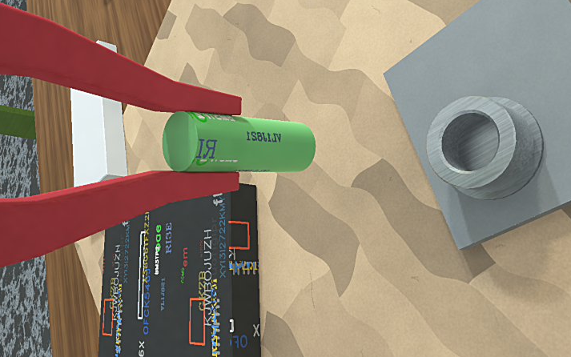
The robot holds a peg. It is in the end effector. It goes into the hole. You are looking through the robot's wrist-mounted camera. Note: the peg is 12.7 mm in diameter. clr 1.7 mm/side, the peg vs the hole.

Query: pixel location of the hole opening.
[467, 141]
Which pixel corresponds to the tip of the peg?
[296, 147]
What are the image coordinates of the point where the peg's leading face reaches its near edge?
[315, 152]
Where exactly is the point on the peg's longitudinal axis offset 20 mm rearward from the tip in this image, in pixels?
[238, 144]
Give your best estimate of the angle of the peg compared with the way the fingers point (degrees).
5.0
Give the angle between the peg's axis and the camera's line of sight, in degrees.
41.9
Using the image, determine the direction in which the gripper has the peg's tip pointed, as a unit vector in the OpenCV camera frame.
[0.73, 0.05, 0.68]
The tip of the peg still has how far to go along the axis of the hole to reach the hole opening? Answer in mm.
39.9 mm
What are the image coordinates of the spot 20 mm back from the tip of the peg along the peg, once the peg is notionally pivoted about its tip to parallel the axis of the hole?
[235, 134]
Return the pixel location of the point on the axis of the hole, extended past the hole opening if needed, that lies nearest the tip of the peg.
[376, 113]
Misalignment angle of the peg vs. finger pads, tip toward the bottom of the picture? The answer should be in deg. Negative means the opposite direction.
0.9
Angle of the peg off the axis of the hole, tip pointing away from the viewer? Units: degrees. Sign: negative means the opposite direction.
5.1
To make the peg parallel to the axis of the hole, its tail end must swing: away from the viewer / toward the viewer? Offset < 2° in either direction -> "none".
Away
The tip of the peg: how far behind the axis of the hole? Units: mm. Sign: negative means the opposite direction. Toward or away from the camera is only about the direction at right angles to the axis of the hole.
22.1
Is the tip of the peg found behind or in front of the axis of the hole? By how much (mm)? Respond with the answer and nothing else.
22.1 mm behind
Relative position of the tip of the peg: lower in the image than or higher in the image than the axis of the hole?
Lower
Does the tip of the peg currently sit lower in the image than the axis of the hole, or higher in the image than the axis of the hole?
Lower
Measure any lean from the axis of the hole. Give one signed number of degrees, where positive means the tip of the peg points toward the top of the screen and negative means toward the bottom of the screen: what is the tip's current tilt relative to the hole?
5.7
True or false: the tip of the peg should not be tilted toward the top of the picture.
True
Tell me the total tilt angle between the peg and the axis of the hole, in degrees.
7.6
